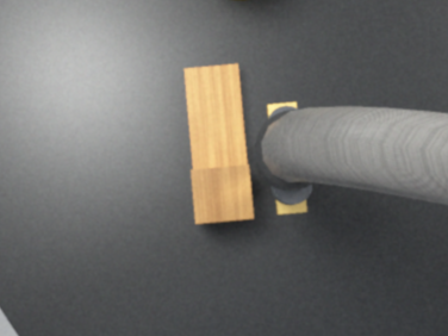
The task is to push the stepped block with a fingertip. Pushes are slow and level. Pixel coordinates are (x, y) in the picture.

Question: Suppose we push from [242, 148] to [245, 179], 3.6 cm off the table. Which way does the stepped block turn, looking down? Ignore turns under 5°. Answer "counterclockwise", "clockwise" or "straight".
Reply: clockwise
